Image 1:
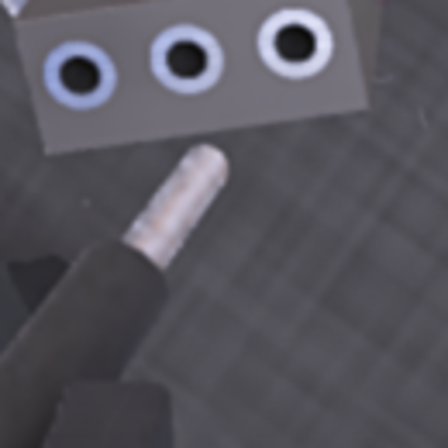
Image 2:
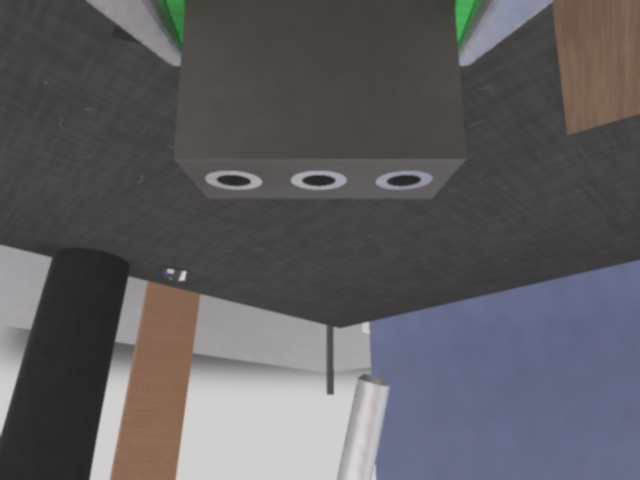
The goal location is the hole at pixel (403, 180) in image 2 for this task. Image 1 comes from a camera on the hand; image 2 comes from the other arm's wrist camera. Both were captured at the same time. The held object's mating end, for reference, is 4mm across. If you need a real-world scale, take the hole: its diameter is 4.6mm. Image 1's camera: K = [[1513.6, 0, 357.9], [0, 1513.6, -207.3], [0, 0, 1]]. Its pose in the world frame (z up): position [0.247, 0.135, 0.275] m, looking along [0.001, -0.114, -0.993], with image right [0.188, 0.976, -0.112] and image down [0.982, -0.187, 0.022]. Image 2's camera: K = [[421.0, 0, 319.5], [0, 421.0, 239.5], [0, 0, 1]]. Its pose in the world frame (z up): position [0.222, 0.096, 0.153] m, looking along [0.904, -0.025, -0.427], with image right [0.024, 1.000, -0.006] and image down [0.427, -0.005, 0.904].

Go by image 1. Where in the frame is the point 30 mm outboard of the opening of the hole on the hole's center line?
(258, 190)
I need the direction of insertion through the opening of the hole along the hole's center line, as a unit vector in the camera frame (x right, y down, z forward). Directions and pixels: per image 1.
[0.06, -0.26, 0.96]
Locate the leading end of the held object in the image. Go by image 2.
(374, 377)
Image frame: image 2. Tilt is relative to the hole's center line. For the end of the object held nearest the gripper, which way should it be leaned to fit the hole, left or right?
right
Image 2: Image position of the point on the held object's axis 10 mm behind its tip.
(357, 463)
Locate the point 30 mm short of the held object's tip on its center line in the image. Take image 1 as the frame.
(48, 387)
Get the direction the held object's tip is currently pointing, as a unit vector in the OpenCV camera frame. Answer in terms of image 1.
[0.28, -0.30, 0.91]
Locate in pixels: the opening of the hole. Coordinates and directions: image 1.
(295, 43)
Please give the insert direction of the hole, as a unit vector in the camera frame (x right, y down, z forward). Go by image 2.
[0.00, -0.98, 0.20]
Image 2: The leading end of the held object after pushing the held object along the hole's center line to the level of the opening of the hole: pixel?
(369, 177)
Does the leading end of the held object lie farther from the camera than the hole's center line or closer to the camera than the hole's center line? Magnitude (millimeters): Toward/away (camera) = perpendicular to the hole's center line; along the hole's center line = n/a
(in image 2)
closer, 1.8 mm
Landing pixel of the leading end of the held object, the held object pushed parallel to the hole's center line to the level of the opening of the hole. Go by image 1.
(248, 41)
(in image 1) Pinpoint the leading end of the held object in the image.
(209, 162)
